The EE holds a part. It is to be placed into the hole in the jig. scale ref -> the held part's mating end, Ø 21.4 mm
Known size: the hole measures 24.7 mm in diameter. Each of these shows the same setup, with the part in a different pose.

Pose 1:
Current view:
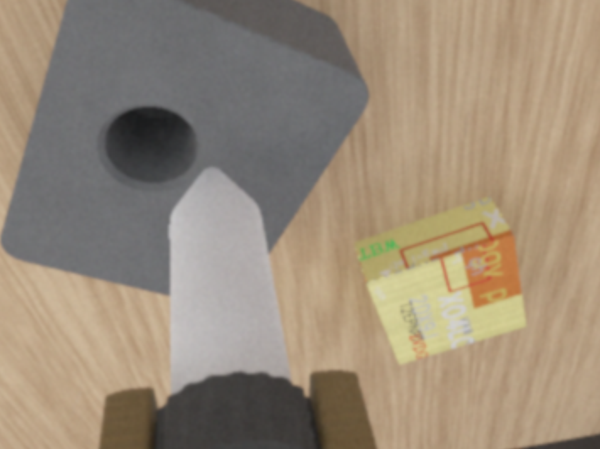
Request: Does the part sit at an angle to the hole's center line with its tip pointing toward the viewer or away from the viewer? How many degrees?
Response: 1 deg away
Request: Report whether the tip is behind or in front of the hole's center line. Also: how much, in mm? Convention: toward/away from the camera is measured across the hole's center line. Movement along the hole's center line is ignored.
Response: 2.3 mm behind
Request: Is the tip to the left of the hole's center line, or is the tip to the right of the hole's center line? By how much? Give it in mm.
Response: 15.6 mm right
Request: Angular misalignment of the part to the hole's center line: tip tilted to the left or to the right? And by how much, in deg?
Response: 1 deg left
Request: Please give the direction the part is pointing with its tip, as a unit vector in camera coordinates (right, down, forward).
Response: [-0.12, -0.63, 0.77]

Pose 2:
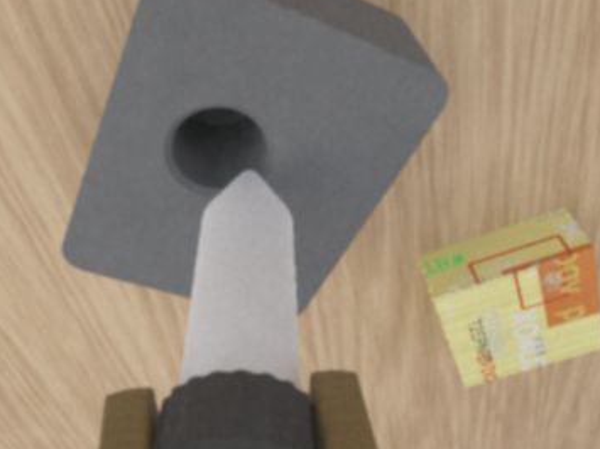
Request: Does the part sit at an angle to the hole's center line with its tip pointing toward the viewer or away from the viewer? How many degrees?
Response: 0 deg
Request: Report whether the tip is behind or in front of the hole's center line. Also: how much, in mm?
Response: 7.9 mm behind
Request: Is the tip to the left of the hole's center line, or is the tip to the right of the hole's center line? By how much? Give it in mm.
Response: 7.6 mm right
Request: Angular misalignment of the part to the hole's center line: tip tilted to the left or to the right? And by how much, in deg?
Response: 4 deg right
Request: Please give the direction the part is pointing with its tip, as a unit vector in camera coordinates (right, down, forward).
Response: [0.01, -0.62, 0.79]
